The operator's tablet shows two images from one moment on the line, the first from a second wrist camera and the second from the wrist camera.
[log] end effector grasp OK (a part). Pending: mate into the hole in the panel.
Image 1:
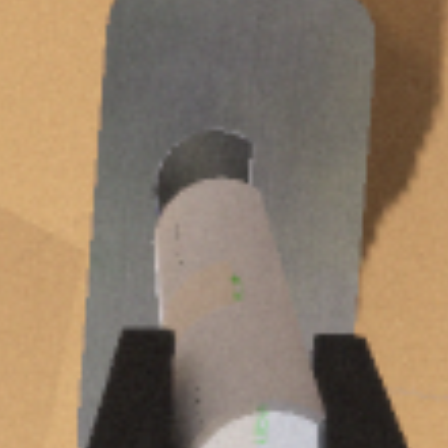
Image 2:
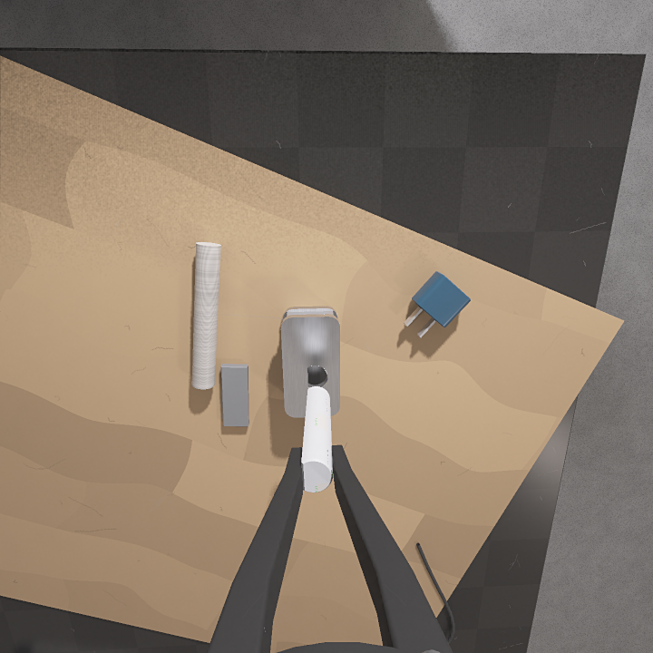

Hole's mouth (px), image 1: x=214, y=190
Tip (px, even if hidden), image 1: x=219, y=241
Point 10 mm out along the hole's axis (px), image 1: x=216, y=206
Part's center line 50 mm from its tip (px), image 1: x=248, y=387
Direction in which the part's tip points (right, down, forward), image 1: [-0.09, -0.05, 0.99]
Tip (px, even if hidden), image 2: x=316, y=398
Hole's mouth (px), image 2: x=315, y=377
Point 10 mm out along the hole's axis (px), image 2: x=315, y=384
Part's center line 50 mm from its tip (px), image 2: x=314, y=443
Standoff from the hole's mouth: 29.5 mm
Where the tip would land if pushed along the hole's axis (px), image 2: x=315, y=377
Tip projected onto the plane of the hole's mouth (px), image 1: x=215, y=190
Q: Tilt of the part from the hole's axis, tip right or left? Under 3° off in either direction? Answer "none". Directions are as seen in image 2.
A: none
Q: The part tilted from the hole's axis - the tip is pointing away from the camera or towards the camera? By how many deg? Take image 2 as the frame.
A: Away, 3°
